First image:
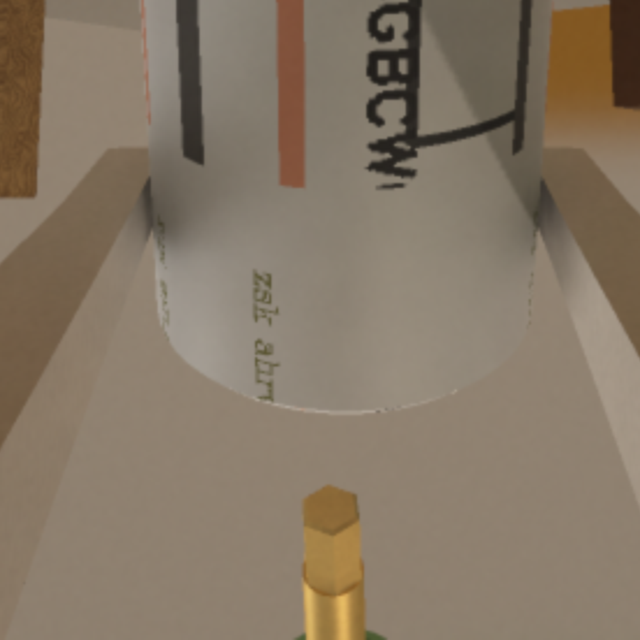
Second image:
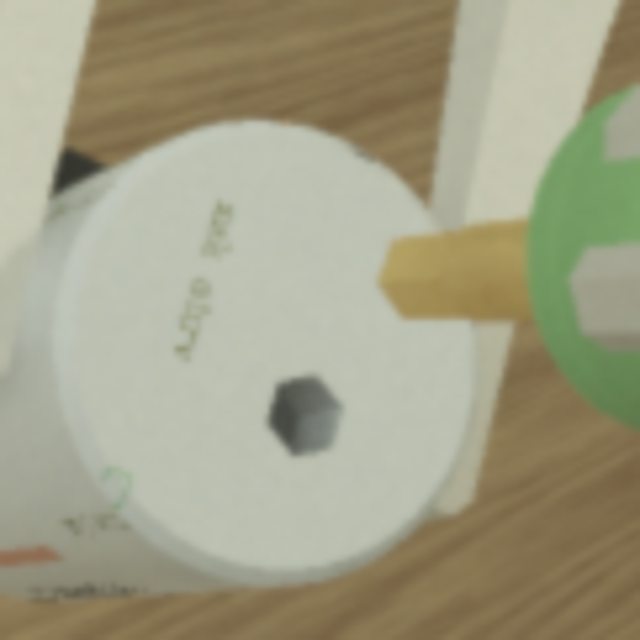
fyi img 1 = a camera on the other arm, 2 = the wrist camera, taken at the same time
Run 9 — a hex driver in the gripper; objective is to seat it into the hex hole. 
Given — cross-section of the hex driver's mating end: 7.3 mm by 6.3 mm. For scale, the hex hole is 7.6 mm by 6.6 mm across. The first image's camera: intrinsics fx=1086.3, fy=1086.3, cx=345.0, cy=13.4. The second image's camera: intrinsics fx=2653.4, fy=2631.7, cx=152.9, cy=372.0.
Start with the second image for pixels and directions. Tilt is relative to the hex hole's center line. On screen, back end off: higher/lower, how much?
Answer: Lower, 6°

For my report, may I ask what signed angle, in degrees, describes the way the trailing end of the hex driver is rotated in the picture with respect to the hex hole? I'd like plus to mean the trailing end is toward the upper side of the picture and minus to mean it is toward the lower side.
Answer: -6°

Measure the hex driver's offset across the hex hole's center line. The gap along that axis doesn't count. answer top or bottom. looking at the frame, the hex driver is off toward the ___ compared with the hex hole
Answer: top

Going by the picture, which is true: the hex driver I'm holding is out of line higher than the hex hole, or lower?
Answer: higher

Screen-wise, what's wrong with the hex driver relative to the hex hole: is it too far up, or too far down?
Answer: It's too far up on the screen.

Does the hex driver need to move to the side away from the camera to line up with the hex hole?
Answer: Yes

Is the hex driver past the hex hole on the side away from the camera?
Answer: No
